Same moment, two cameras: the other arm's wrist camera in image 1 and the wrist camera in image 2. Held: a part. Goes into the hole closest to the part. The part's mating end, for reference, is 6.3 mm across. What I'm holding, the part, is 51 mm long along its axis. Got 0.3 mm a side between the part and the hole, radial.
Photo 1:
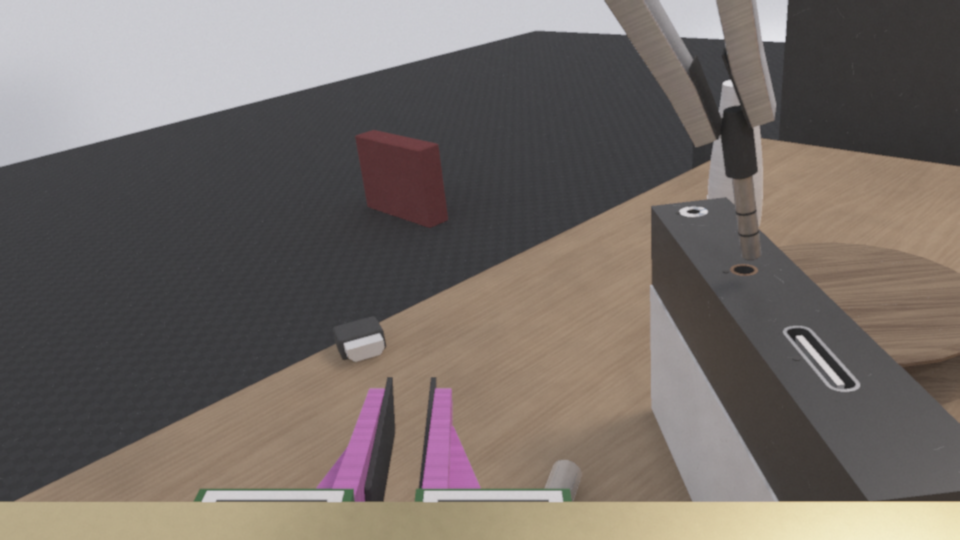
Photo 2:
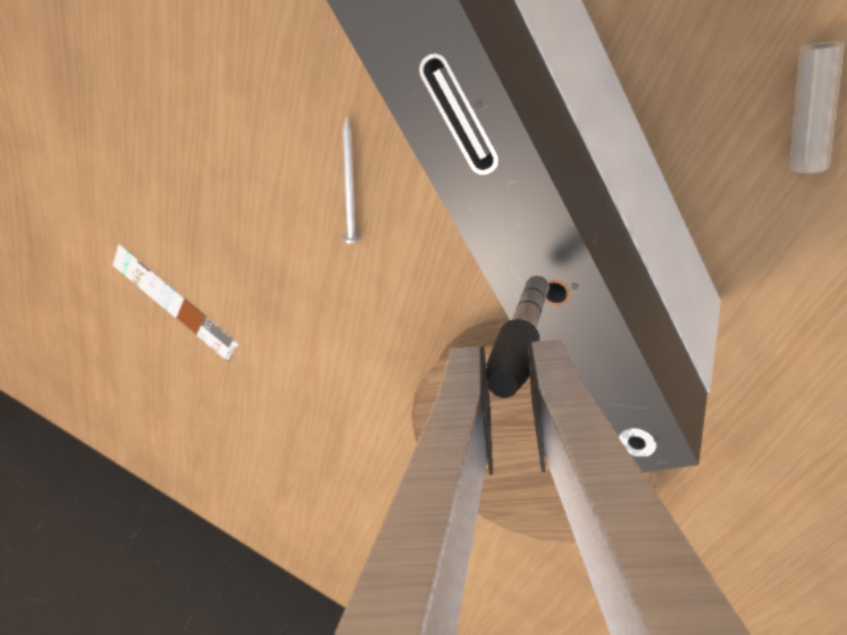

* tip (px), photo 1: [751, 257]
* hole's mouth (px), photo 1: [743, 269]
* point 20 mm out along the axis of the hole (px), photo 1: [746, 215]
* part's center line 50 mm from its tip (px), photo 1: [734, 110]
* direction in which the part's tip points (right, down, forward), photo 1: [0.25, 0.87, 0.42]
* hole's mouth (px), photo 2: [555, 292]
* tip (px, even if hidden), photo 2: [537, 284]
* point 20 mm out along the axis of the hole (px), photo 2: [535, 328]
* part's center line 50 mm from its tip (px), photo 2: [503, 383]
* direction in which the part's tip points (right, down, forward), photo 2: [0.29, -0.45, 0.84]
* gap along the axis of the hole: 8 mm
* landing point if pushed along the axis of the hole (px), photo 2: [545, 271]
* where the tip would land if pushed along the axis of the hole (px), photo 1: [750, 279]

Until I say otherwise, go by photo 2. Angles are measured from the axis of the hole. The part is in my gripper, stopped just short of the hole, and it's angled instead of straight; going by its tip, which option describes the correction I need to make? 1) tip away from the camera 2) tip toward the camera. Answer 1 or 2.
2

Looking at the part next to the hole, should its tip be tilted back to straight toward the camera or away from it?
Its tip should be tilted back toward the camera.

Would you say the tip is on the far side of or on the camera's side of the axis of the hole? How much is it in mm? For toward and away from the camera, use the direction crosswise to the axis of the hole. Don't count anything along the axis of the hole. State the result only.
camera's side, 5 mm

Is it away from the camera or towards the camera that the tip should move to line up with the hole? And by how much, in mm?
away, 5 mm
